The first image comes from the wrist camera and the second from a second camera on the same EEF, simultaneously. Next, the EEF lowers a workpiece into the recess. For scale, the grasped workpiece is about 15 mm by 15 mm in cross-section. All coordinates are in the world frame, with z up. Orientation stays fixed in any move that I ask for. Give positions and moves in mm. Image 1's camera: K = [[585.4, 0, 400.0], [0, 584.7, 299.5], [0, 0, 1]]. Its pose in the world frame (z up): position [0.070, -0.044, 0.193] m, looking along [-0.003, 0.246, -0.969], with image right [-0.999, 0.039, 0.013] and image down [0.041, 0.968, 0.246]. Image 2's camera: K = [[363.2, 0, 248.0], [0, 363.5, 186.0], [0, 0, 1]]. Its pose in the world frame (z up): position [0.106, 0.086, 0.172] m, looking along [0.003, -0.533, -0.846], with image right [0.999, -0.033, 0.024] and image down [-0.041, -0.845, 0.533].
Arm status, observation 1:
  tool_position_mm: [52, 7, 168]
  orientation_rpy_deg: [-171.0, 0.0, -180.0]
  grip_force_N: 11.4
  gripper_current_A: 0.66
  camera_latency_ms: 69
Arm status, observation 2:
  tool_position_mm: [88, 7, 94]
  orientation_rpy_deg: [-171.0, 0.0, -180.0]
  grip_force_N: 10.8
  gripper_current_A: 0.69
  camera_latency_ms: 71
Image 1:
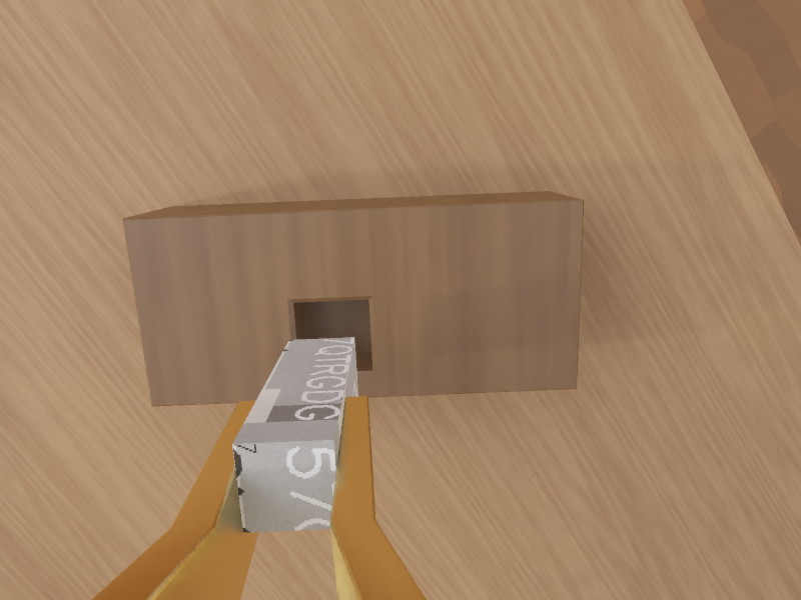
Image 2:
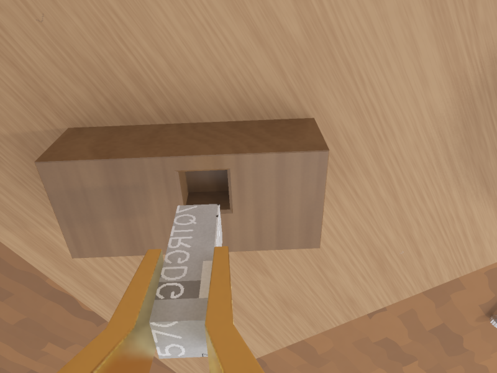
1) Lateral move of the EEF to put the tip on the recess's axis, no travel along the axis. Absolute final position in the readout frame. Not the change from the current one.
[88, 6, 94]

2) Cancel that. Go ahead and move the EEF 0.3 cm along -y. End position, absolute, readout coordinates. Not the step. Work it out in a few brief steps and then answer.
Now at [88, 7, 94]
Move by [0, -3, 0]
x: 88 + 0 = 88
y: 7 - 3 = 4
z: 94 + 0 = 94
=> [88, 4, 94]
